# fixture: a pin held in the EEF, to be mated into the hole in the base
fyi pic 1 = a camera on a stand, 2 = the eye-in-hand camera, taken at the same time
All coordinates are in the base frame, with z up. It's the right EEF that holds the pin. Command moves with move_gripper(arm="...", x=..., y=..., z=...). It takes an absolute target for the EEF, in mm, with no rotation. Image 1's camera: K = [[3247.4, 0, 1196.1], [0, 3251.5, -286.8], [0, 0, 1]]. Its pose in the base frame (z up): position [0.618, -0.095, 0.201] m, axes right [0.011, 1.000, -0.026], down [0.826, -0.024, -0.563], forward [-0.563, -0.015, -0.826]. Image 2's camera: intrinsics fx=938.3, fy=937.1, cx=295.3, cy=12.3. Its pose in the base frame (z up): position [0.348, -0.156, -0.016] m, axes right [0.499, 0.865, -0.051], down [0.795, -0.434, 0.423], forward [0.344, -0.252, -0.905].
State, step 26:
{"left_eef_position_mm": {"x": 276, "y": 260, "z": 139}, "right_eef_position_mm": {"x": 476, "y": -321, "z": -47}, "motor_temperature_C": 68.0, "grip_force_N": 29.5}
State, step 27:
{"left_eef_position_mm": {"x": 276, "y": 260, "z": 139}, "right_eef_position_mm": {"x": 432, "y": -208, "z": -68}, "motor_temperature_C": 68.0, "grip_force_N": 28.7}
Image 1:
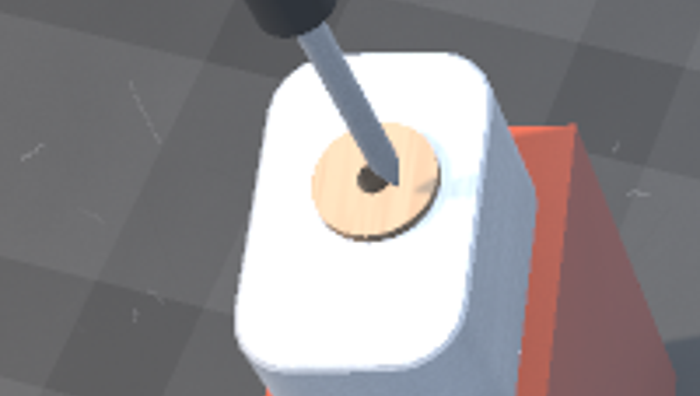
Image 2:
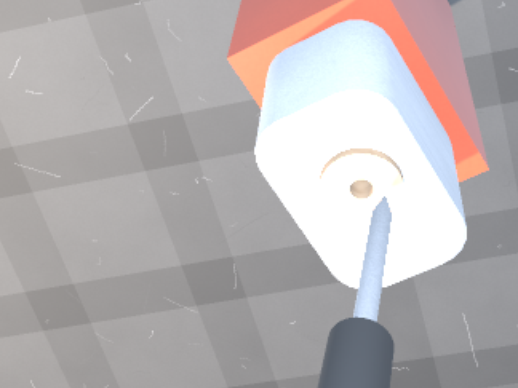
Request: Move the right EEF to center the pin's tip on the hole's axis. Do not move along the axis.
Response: move_gripper(arm="right", x=430, y=-212, z=-68)

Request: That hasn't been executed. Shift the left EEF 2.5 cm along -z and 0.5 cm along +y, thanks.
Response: move_gripper(arm="left", x=276, y=265, z=114)
